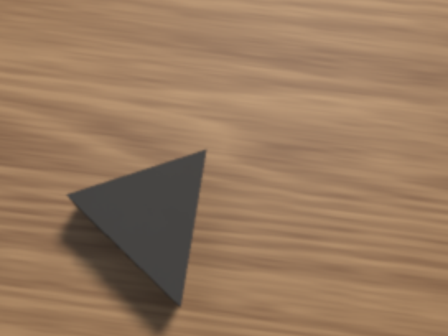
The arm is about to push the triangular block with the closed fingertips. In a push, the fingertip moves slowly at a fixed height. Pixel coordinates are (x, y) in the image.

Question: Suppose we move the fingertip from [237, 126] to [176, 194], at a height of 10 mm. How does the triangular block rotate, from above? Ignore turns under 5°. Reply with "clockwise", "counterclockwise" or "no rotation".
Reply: no rotation
